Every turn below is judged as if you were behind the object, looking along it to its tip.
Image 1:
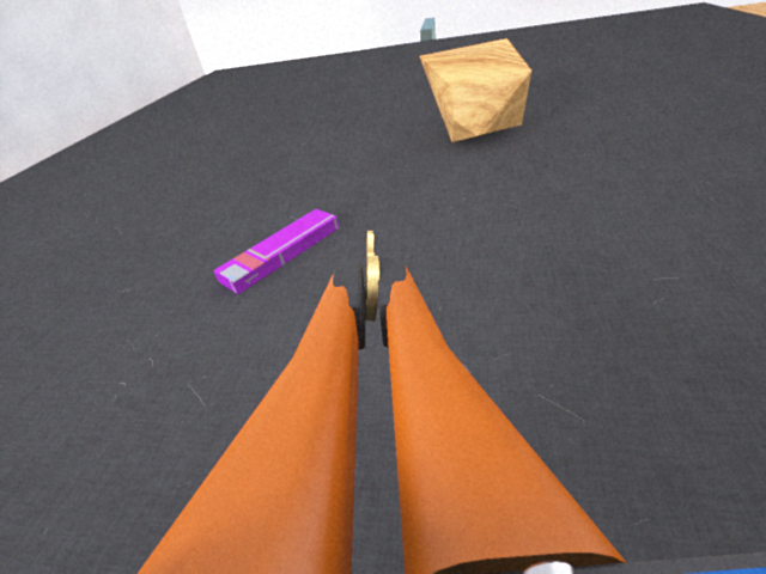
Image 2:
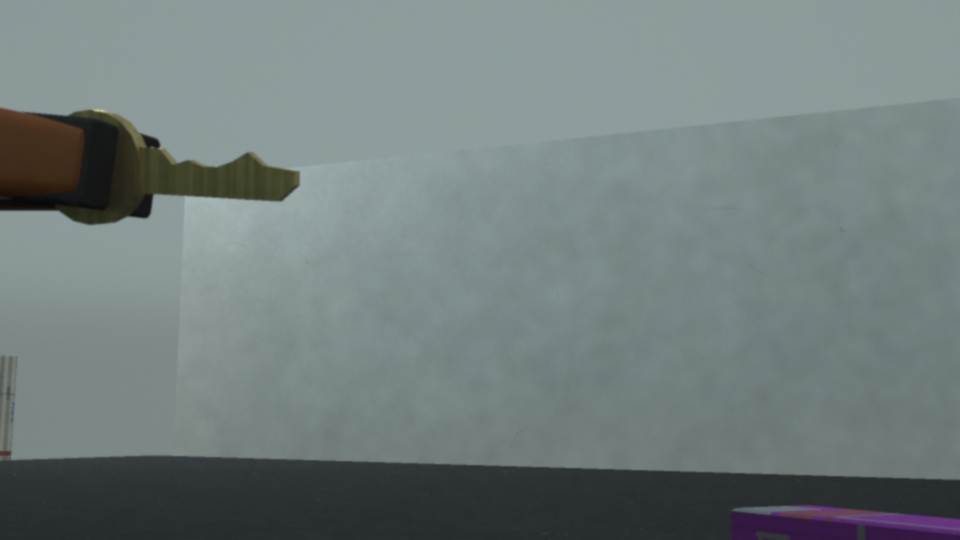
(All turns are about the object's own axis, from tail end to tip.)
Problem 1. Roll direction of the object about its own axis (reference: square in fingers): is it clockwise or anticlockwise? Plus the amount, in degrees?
9° clockwise
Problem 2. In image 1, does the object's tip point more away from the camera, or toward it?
Away
